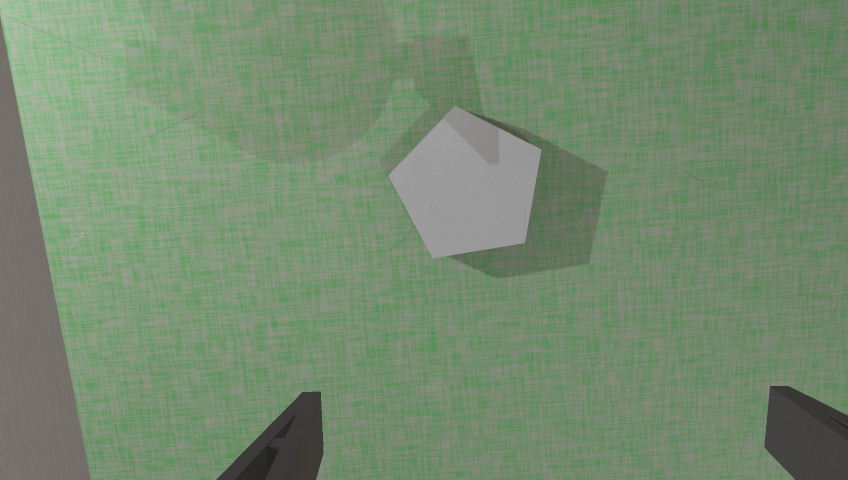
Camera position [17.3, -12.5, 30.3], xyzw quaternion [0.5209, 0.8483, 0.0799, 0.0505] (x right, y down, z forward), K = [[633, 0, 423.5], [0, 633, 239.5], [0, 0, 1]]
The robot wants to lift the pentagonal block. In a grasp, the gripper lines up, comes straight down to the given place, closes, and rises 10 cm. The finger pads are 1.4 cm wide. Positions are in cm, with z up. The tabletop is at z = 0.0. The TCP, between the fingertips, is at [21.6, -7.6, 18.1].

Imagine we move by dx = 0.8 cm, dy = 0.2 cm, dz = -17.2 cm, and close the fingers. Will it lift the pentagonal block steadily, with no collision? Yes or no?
No
